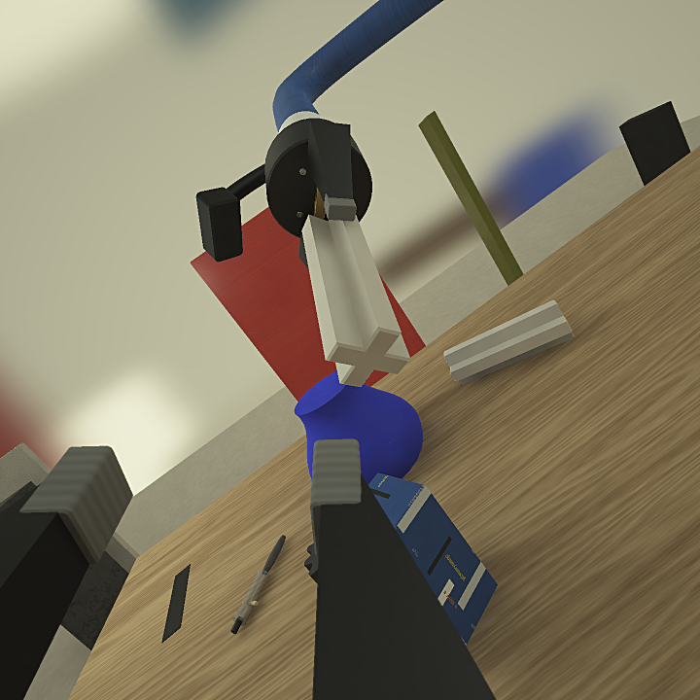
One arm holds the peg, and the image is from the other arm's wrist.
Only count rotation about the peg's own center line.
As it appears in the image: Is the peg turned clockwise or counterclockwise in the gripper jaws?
Clockwise
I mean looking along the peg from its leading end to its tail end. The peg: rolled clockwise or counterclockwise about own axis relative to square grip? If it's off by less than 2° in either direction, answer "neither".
Clockwise
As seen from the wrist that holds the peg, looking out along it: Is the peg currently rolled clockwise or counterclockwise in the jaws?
Counterclockwise
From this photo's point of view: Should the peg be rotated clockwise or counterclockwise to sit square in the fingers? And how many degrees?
Counterclockwise, 17°
